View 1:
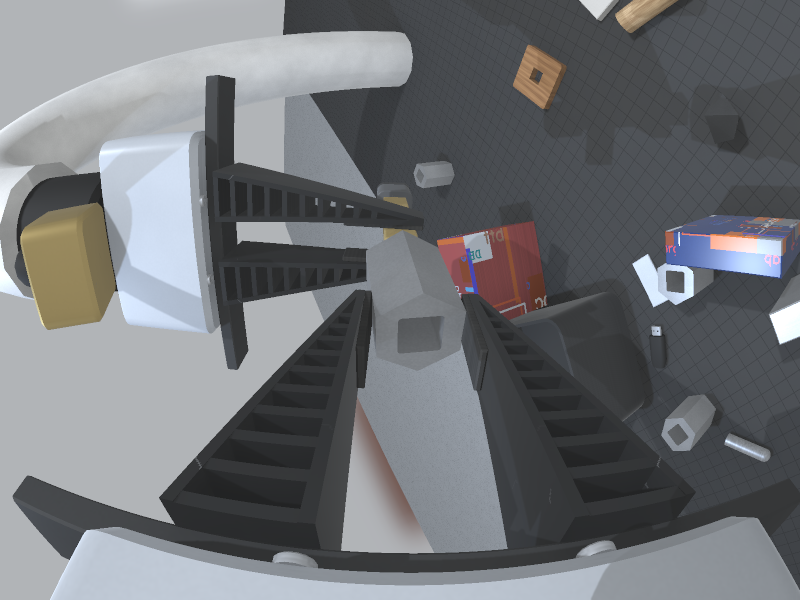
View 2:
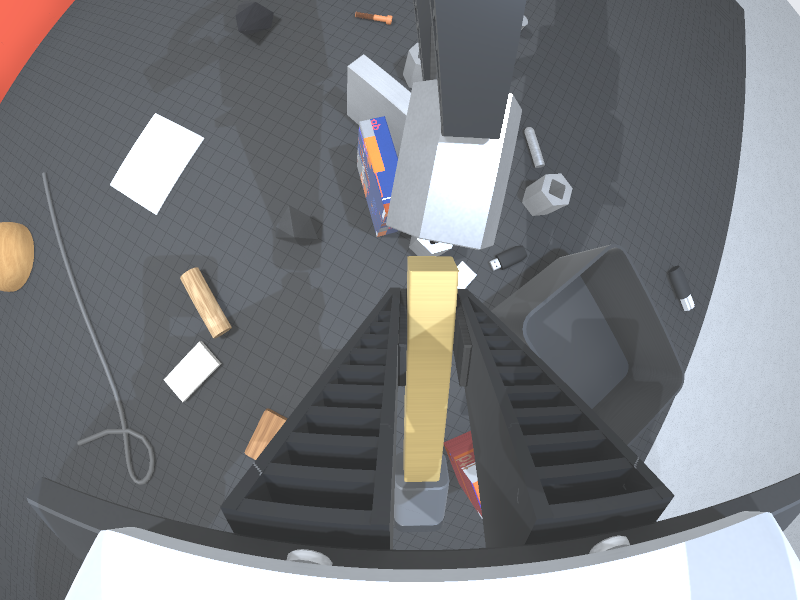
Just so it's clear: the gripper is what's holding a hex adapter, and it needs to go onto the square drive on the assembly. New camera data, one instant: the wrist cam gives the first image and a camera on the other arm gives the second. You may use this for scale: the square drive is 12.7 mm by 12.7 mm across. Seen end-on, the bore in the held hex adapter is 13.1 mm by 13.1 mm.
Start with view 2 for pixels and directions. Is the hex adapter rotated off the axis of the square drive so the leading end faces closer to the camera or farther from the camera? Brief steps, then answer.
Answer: If it were straight, the hex adapter would be seen about 76° from end-on
It's seen about 83° from end-on
Its back end leans 83 - 76 = 7° farther from the camera, so its leading end points closer to the camera
Final answer: closer
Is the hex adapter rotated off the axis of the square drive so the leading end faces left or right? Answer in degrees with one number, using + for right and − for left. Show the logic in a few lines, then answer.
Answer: Leading end at (441, 235)
20 mm back along its center line: (456, 160)
If it were straight, that would be at (443, 158)
The difference has a component of 13.0 px right
At about 3.97 px/mm, that's 13.0 / 3.97 = 3.3 mm
Its back end leans asin(3.3 / 20) = 9° that way, so its leading end points left
Final answer: -9
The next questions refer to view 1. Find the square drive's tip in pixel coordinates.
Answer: (401, 253)
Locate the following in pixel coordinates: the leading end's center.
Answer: (401, 266)
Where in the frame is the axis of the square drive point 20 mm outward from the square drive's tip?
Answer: (404, 273)
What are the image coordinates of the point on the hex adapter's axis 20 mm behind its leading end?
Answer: (410, 298)
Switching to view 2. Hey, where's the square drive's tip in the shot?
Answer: (432, 263)
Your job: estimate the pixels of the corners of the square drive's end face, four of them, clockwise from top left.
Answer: (407, 256), (452, 256), (459, 271), (409, 271)
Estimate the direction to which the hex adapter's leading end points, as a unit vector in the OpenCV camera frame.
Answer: [-0.19, 0.94, 0.30]
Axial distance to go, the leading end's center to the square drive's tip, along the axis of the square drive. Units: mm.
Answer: 7.7 mm
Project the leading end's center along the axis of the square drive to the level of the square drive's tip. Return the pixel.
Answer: (439, 263)
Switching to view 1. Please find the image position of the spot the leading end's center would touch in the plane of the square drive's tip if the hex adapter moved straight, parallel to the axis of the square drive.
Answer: (400, 258)
